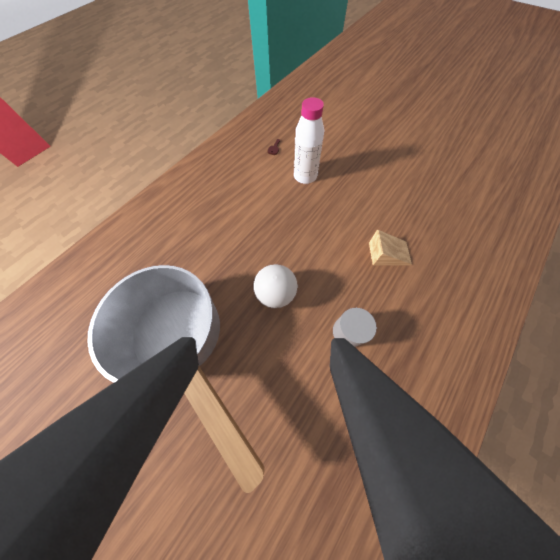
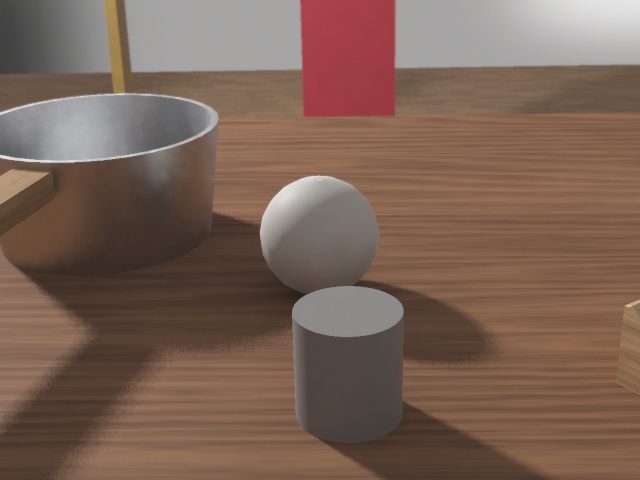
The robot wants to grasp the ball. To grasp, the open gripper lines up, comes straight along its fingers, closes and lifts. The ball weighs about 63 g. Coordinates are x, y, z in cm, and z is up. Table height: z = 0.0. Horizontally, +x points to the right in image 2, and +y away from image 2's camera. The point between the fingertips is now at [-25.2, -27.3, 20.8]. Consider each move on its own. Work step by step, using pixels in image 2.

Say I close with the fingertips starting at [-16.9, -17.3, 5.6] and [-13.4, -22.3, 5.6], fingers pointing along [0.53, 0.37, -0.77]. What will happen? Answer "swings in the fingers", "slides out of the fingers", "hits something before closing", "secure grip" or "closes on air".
Open fingertips: [318, 160] and [392, 191]
Their height above the table: 5.6 cm
Way in: clear.
The fingers overlap it by 0.9 cm from their tips.
They meet a corner or a slope.
That's too steep for friction to hold.
Answer: slides out of the fingers

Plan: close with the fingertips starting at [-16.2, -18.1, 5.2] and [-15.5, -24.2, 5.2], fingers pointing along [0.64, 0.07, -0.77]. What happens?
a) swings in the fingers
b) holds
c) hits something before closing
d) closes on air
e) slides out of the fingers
Open fingertips: [333, 171] and [348, 213]
Their height above the table: 5.2 cm
Way in: clear.
The fingers overlap it by 1.5 cm from their tips.
They meet a corner or a slope.
That's too steep for friction to hold.
Answer: e
